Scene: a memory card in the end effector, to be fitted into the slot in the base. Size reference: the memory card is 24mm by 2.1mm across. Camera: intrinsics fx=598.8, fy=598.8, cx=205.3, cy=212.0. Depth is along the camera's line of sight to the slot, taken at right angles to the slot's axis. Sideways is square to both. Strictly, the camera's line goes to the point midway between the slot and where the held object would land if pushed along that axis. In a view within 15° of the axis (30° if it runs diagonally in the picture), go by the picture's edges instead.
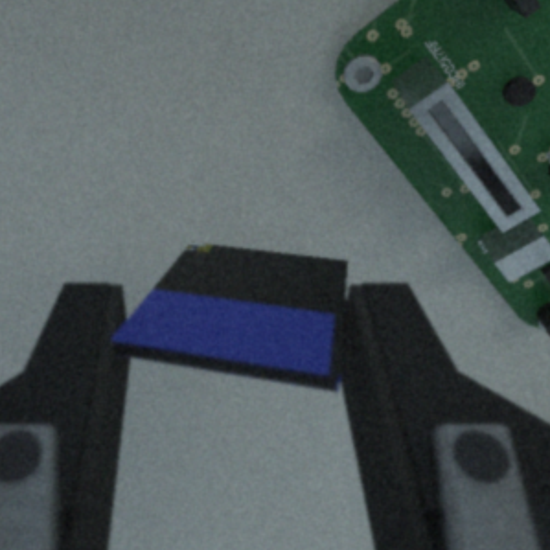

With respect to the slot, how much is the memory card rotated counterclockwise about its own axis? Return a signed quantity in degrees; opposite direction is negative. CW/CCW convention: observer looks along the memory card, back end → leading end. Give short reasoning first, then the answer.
Across its leading end, its midline runs from [191, 247] to [347, 266]
Matched to the slot, that would run from [218, 195] to [314, 317]
So it's rolled about 48° counterclockwise
Answer: +48
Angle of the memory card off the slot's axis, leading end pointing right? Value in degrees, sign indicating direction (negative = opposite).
+4
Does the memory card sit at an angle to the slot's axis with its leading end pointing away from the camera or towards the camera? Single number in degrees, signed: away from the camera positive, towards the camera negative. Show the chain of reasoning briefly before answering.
Leading end at [267, 256]
30 mm back along its center line: [224, 355]
If it were straight, that would be at [270, 412]
The difference has a component of 59.8 px towards the camera
At about 7.17 px/mm, that's 59.8 / 7.17 = 8.3 mm
Its back end leans asin(8.3 / 30) = 16° that way, so its leading end points away from the camera
Answer: +16
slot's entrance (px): [477, 162]
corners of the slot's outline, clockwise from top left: [428, 111], [443, 100], [522, 209], [508, 217]
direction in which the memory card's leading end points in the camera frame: [0.24, -0.28, 0.93]
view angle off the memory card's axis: 22°
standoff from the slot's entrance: 12.9 mm
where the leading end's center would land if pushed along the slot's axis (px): [266, 213]
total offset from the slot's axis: 34.5 mm
